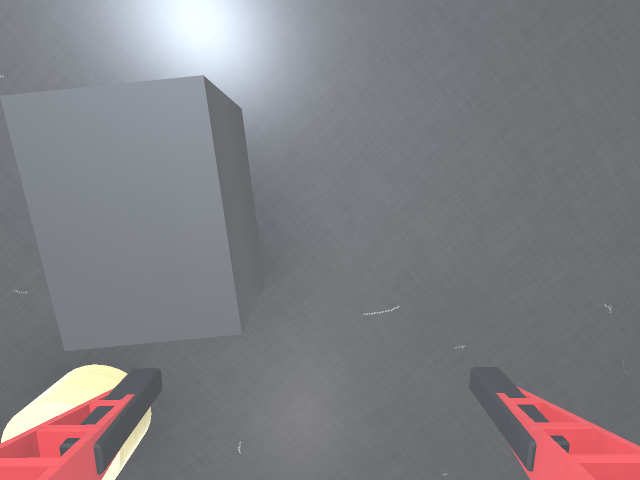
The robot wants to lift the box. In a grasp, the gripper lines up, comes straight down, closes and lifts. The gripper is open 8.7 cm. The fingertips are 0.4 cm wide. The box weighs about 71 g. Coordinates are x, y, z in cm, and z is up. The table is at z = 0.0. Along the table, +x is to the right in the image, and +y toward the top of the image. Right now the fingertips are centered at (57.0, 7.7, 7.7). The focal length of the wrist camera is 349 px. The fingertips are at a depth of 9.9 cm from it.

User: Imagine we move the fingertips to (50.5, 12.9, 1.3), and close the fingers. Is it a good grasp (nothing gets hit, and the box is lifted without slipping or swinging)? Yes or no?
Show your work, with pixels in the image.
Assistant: Open fingertips: (65, 184) and (266, 184)
Their height above the table: 1.3 cm
Way in: clear.
The fingers overlap it by 4.2 cm from their tips.
Width at the pads: 6.2 cm
Once gripped, the pads press on it about 5° from head-on.
Weight: about 71 g
Center of mass: (165, 213), 1.1 cm horizontally from the middle of where it's gripped
The pads can hold that.
Answer: Yes

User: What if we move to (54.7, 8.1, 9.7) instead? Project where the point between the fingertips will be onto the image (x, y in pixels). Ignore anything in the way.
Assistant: (216, 413)

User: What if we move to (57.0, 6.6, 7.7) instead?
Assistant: (316, 411)

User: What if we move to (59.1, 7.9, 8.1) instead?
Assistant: (395, 378)

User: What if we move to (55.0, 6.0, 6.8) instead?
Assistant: (254, 410)

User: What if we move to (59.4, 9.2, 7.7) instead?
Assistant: (404, 328)

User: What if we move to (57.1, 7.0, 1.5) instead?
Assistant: (319, 315)

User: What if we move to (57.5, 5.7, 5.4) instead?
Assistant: (330, 391)
